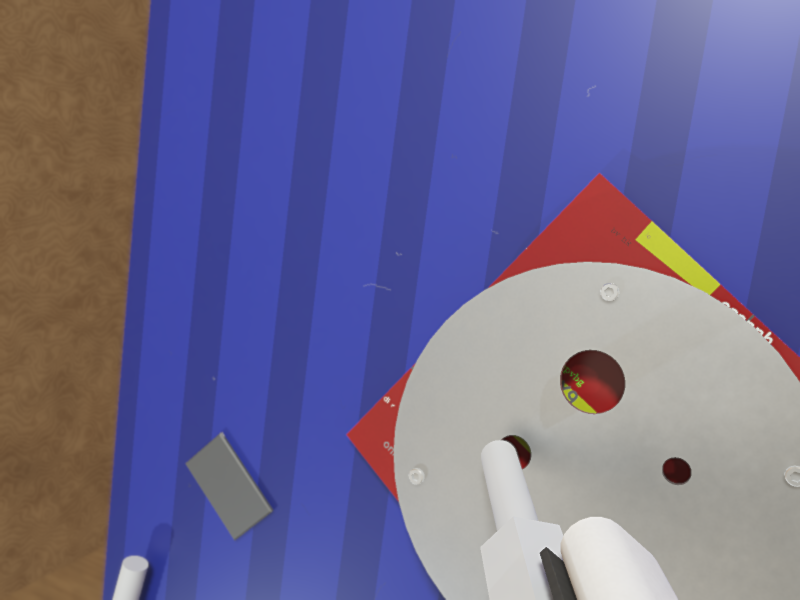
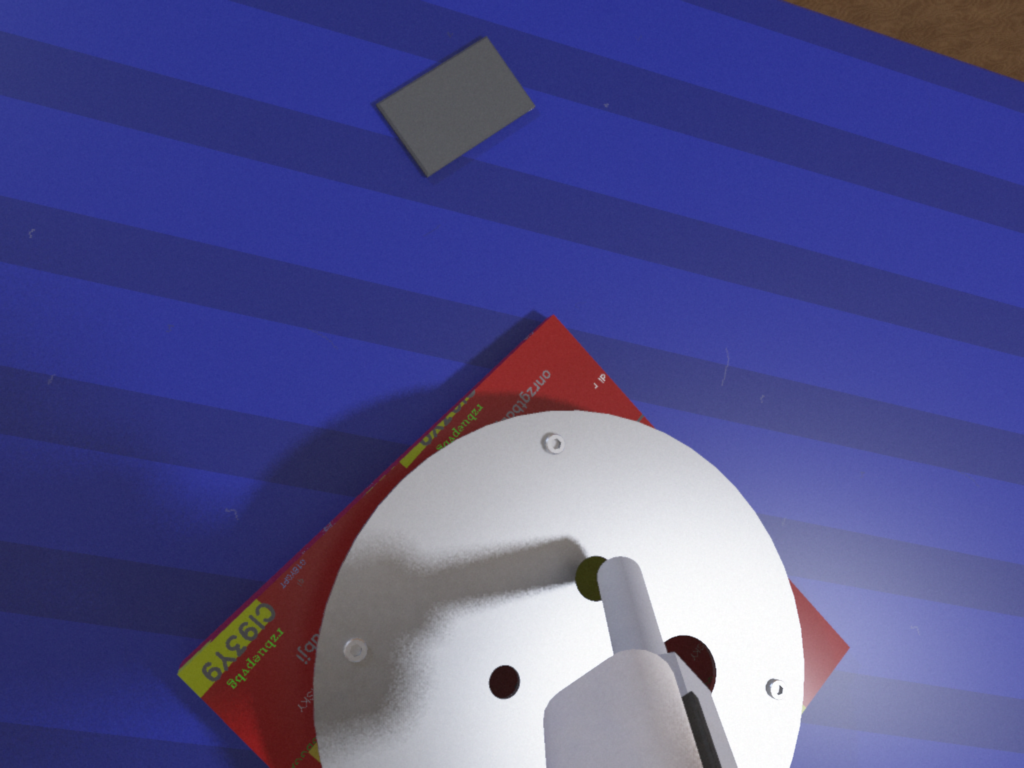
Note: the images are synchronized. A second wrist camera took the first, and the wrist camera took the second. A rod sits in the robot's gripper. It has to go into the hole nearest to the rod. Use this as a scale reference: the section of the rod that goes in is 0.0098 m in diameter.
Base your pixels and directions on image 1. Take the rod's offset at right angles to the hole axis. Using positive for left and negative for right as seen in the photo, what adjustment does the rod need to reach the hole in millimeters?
-1 mm

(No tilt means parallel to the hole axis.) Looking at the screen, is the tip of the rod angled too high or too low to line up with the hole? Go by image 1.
Too high

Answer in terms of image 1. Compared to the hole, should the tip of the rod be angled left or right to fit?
Right.

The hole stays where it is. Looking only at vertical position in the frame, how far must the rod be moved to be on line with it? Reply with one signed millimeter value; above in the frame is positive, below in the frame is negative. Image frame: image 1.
-1 mm

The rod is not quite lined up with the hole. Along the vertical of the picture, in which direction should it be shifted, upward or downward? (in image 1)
Downward

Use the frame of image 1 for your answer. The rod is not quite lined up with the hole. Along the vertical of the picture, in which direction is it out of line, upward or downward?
Upward
